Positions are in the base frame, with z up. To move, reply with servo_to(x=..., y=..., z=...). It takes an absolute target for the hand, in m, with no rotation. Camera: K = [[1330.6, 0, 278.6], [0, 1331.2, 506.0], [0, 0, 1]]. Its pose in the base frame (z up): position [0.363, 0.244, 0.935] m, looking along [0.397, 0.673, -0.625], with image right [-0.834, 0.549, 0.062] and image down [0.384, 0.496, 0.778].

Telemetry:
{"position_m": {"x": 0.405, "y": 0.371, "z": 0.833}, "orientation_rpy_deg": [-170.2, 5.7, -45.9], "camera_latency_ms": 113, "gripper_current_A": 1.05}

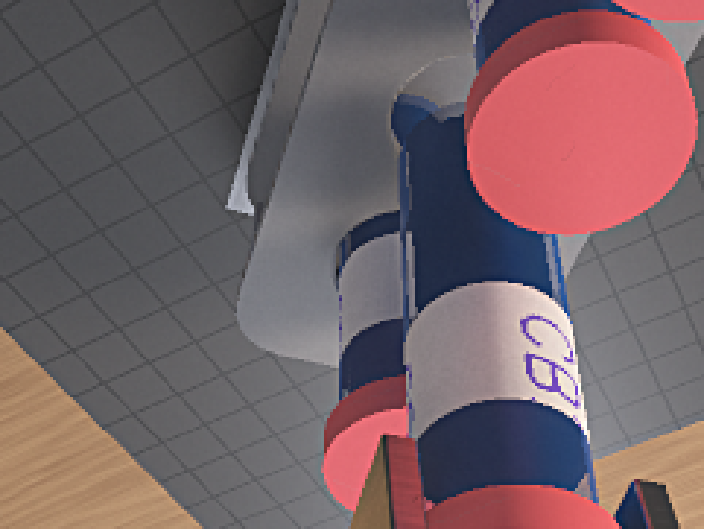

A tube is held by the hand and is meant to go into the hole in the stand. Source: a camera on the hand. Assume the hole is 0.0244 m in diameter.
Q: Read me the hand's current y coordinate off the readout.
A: 0.371
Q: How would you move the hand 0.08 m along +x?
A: servo_to(x=0.485, y=0.371, z=0.833)
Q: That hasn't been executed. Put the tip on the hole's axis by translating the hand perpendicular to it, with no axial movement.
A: servo_to(x=0.405, y=0.370, z=0.833)
